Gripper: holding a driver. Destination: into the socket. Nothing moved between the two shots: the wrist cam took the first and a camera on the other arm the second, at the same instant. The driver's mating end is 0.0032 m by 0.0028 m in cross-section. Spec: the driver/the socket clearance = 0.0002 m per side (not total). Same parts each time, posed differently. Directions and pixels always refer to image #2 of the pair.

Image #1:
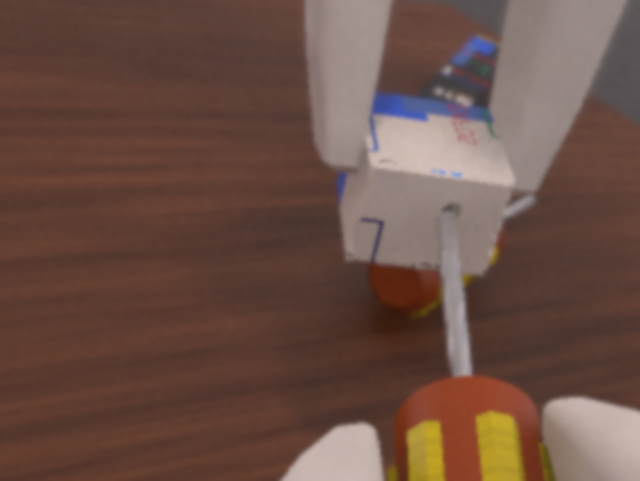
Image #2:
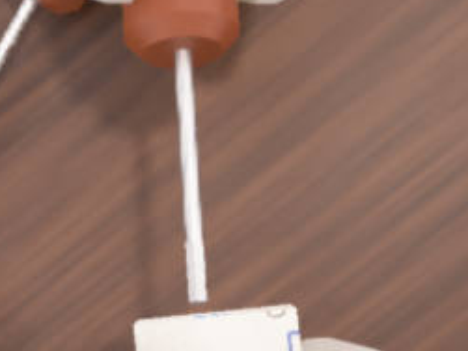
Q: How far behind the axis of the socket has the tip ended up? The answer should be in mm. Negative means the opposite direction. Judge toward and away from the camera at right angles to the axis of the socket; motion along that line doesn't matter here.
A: 0.3
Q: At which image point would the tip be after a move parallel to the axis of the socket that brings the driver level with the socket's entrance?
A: (200, 315)
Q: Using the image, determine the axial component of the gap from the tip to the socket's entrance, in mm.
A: 1.9

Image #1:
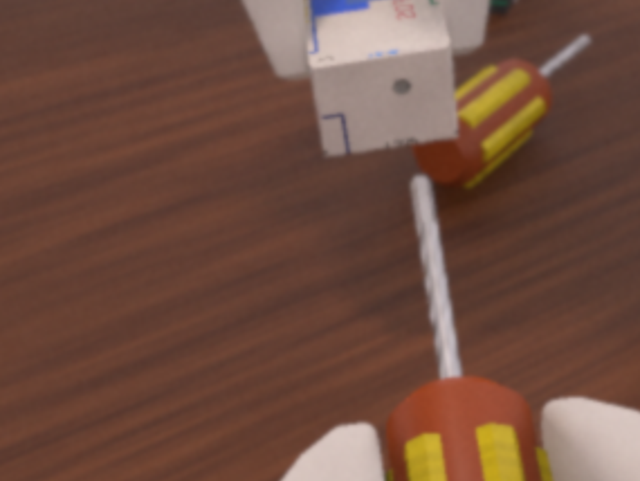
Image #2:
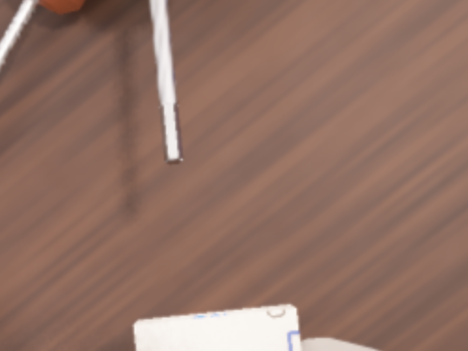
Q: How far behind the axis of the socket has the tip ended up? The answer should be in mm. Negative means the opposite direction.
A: 2.7
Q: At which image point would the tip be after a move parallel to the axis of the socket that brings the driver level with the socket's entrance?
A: (191, 316)
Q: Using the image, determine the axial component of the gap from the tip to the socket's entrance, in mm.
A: 25.7
